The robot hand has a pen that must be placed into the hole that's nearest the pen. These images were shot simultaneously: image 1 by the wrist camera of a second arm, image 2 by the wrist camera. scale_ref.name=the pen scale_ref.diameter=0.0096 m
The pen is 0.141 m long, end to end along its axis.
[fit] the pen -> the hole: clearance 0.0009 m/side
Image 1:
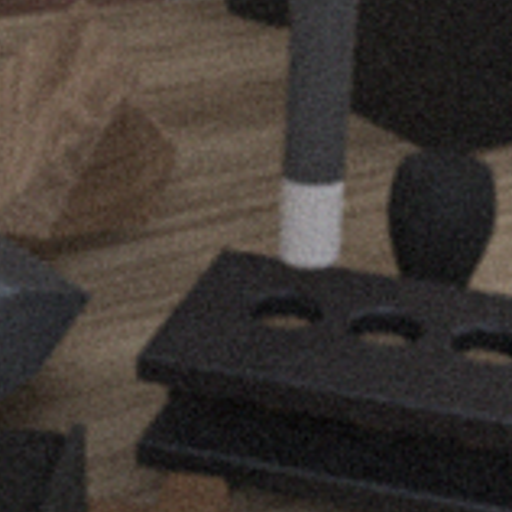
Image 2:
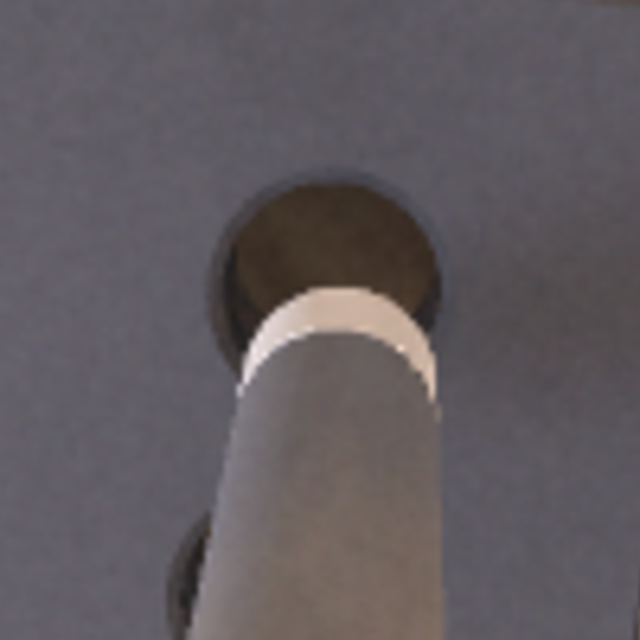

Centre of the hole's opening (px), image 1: [286, 308]
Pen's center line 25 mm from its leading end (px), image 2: [331, 475]
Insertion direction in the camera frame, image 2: [0.02, -0.34, 0.94]
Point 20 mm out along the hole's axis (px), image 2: [324, 359]
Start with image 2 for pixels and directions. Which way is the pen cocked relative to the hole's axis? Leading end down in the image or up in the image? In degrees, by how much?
0°
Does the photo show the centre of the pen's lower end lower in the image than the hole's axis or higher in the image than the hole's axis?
Lower
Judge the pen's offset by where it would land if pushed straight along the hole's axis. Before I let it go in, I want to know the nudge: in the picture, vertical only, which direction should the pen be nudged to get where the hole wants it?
Up
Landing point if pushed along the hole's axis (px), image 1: [305, 308]
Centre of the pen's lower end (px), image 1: [308, 259]
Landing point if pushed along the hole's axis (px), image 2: [342, 352]
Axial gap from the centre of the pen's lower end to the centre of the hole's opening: 9 mm
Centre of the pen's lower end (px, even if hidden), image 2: [340, 380]
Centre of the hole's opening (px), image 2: [331, 295]
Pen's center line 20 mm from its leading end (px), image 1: [315, 137]
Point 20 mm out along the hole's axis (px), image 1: [292, 190]
